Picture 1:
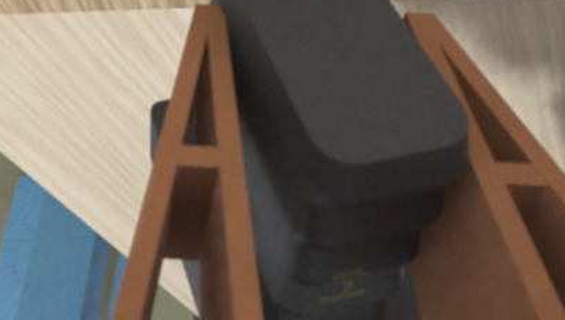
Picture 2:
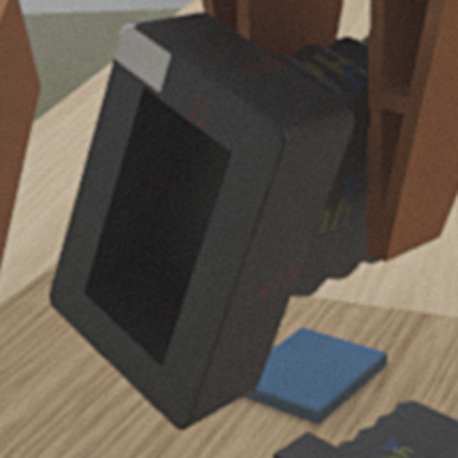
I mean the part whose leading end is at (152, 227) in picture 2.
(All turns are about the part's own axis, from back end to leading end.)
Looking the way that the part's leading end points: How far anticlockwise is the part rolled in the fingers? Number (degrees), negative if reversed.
15

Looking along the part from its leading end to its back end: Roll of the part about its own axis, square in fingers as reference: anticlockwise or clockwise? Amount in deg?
15° clockwise

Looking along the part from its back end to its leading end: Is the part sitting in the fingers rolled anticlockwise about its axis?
Yes

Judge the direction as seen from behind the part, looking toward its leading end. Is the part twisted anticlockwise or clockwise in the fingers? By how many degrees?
15° anticlockwise
